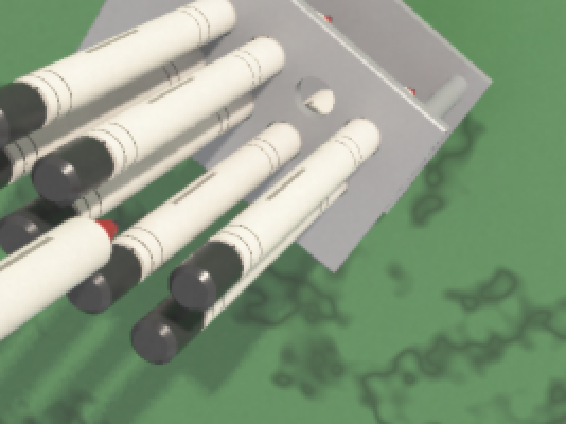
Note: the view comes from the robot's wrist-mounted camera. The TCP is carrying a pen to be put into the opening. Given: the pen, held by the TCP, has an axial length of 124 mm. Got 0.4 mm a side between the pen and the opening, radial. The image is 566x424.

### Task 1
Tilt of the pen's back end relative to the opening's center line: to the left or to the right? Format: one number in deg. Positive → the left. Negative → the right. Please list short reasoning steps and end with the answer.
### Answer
Leading end at (117, 222)
30 mm back along its center line: (25, 283)
If it were straight, that would be at (7, 299)
The difference has a component of 20.7 px to the right
At about 7.26 px/mm, that's 20.7 / 7.26 = 2.9 mm
Its back end leans asin(2.9 / 30) = 6° that way, so its leading end points to the left
Answer: -6
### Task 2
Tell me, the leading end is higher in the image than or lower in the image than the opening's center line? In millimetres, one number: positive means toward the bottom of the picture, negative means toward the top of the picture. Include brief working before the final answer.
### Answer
Leading end at (117, 222), opening at (313, 97)
Gap along the axis ≈ 81.5 mm
Pushed straight in, it lands at (304, 90)
Its miss has a component of 7.2 px toward the top of the picture
Scale that way ≈ 5.0 px/mm
Offset = 7.2 / 5.0 = 1.4 mm
Answer: -1.4
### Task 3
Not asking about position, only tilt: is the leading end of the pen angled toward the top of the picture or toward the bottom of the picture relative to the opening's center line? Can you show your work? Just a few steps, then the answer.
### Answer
Leading end at (117, 222)
30 mm back along its center line: (25, 283)
If it were straight, that would be at (7, 299)
The difference has a component of 17.3 px toward the top of the picture
At about 7.5 px/mm, that's 17.3 / 7.5 = 2.3 mm
Its back end leans asin(2.3 / 30) = 4° that way, so its leading end points toward the bottom of the picture
Answer: down
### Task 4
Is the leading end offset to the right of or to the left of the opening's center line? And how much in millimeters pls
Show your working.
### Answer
Leading end at (117, 222), opening at (313, 97)
Gap along the axis ≈ 81.5 mm
Pushed straight in, it lands at (304, 90)
Its miss has a component of 8.1 px to the left
Scale that way ≈ 4.72 px/mm
Offset = 8.1 / 4.72 = 1.7 mm
Answer: left, 1.7 mm
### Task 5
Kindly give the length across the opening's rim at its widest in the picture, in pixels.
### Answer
44 px
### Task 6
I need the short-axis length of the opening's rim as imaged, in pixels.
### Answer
37 px
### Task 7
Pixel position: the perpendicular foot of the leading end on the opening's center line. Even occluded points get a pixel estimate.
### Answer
(129, 232)
